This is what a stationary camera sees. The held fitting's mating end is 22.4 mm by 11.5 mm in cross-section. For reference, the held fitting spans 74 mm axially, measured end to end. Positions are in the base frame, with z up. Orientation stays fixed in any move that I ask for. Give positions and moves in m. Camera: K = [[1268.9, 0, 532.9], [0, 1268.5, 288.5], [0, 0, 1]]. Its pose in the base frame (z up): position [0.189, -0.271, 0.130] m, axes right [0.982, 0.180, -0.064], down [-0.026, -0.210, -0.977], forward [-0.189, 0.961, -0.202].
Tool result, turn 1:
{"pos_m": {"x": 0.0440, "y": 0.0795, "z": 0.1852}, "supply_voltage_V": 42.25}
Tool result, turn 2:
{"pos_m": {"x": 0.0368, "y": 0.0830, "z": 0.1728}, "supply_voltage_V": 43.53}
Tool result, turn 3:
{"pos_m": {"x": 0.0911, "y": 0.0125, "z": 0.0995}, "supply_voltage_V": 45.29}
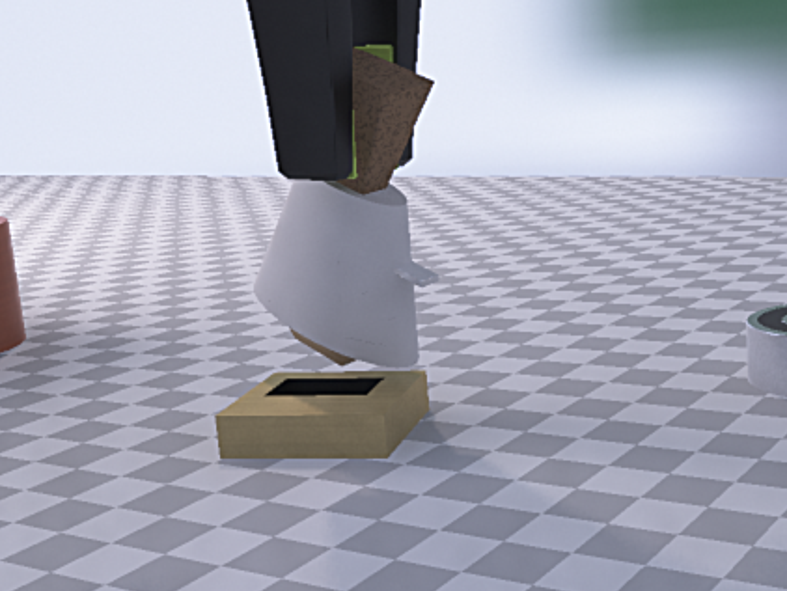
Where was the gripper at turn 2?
{"x": 0.0368, "y": 0.0830, "z": 0.1728}
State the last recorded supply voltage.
45.29 V
